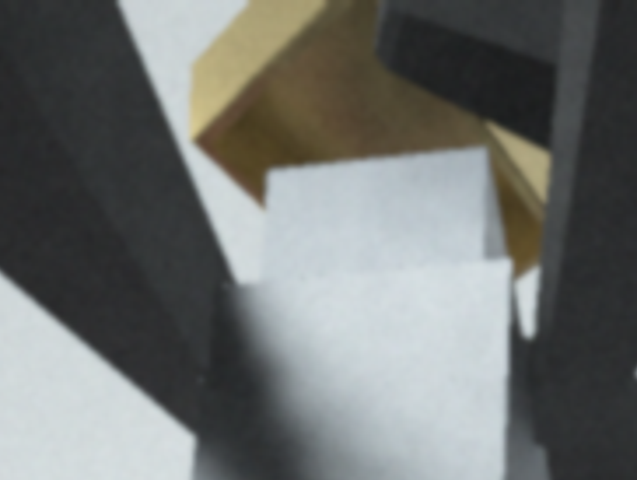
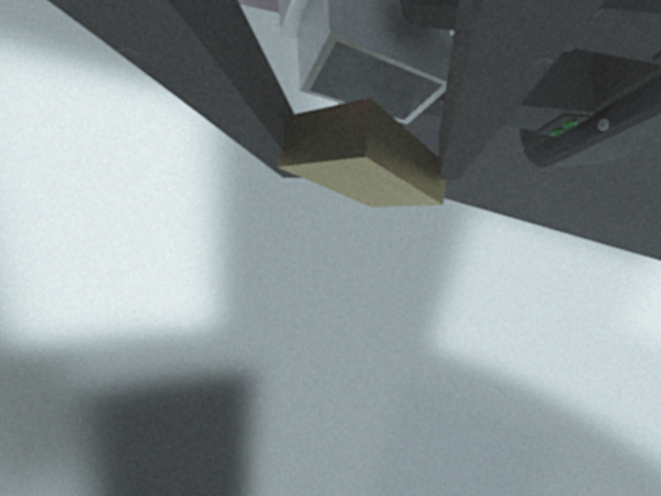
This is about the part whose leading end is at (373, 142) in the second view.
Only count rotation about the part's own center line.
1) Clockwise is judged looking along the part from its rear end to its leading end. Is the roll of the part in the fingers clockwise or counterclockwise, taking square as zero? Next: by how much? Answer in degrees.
Counterclockwise, 31°
